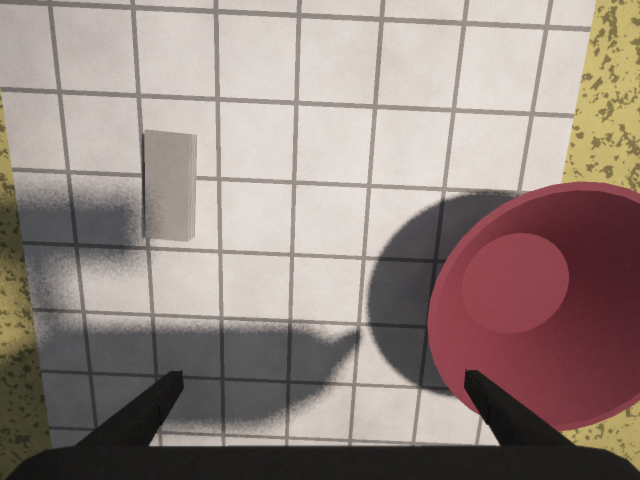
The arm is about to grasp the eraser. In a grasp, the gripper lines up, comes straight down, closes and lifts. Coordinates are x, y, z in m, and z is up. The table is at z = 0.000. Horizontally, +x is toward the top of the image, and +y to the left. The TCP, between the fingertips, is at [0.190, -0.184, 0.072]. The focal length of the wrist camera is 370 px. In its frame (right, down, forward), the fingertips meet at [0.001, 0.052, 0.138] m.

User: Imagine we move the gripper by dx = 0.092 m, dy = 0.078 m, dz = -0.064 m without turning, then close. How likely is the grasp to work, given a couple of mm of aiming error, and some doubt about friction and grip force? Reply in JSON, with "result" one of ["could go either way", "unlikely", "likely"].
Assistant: {"result": "likely"}

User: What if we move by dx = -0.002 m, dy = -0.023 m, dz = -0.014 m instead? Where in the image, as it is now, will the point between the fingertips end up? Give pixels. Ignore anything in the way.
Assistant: [379, 362]

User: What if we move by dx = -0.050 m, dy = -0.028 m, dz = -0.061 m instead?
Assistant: [372, 393]

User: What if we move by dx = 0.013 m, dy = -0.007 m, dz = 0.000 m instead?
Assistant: [341, 348]

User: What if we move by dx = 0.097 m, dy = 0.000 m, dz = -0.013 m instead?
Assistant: [323, 109]
